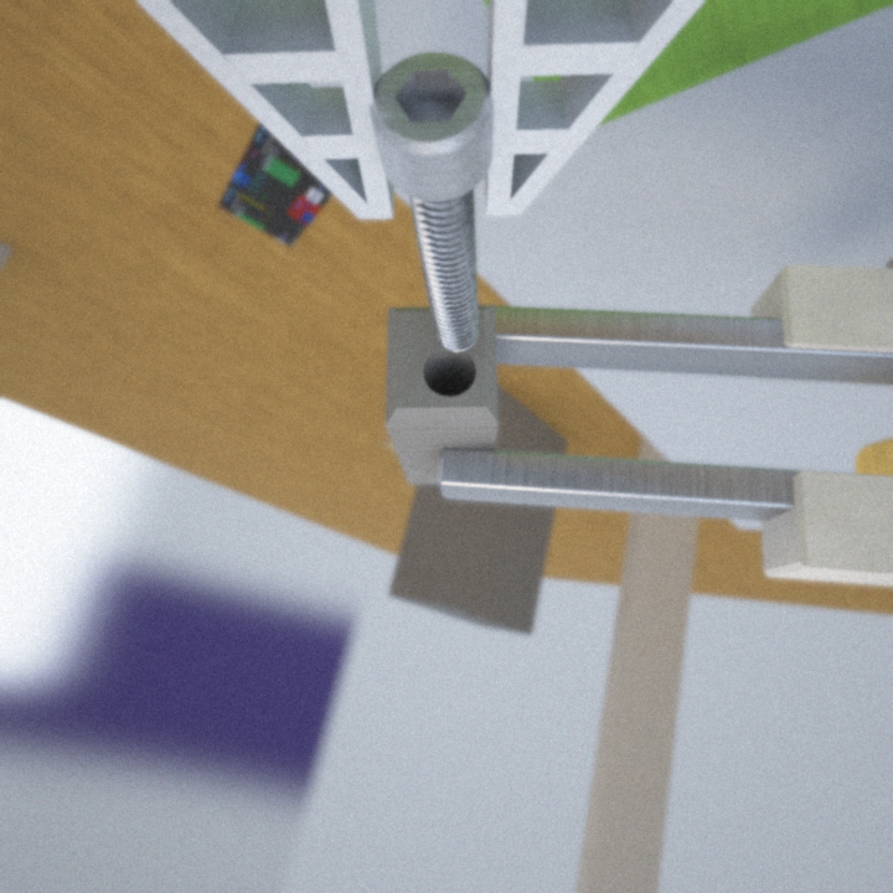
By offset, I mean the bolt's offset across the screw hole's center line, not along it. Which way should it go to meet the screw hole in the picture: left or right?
Left
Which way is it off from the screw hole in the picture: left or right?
Right
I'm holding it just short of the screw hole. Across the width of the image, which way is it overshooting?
To the right.
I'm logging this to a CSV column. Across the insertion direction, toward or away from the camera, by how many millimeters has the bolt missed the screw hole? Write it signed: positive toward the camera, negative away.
-6.3
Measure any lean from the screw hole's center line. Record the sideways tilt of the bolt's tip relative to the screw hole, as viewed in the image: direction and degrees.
Right, 2.0°
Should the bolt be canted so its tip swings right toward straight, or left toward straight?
Left
